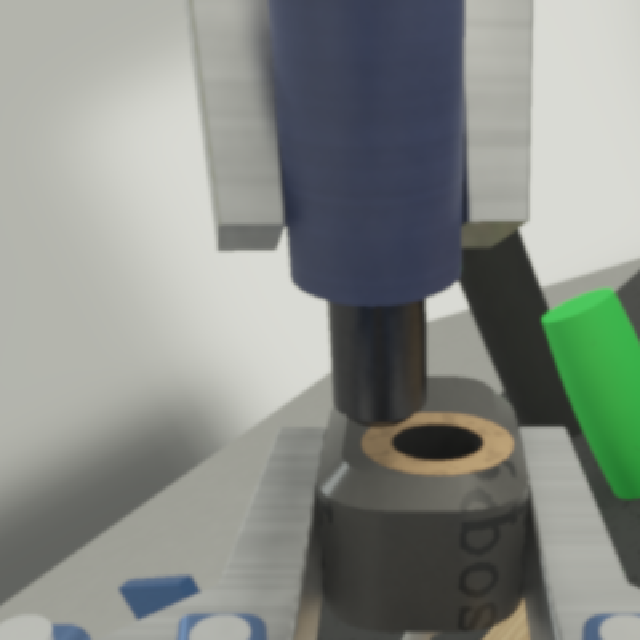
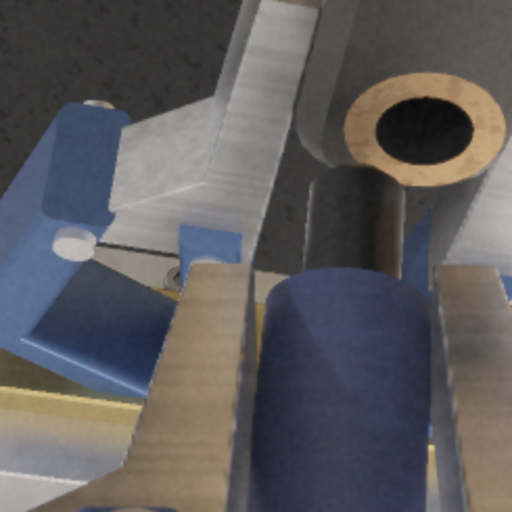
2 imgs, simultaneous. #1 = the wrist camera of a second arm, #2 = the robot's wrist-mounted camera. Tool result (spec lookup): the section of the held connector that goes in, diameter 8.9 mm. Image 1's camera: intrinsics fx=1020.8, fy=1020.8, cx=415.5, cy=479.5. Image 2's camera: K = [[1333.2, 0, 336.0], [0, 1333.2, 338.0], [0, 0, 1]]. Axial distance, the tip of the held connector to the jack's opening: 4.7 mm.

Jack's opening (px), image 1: (437, 442)
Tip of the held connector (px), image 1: (380, 411)
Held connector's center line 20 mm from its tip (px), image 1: (373, 203)
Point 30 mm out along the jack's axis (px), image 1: (440, 126)
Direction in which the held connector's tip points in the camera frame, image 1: [0.01, 0.84, 0.55]
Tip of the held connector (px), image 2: (358, 182)
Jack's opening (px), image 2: (424, 131)
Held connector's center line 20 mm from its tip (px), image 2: (344, 372)
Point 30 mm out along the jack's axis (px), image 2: (425, 400)
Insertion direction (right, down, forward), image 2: [0.03, -0.82, 0.58]
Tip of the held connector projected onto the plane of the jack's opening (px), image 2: (359, 145)
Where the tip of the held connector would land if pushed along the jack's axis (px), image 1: (380, 455)
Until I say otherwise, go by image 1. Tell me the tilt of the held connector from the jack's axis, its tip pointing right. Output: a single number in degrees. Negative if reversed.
+1
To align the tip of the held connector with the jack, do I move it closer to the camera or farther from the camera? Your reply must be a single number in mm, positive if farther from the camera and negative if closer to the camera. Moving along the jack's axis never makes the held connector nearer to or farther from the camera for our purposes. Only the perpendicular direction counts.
+3.2
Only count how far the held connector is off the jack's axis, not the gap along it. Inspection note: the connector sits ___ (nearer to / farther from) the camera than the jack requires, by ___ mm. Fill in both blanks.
Nearer to, 3.2 mm
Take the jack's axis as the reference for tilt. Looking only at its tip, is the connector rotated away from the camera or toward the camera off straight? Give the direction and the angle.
Away from the camera, 7°
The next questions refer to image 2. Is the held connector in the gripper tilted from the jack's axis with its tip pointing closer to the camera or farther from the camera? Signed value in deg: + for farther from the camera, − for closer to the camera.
-7
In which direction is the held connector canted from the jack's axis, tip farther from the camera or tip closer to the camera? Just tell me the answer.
Closer
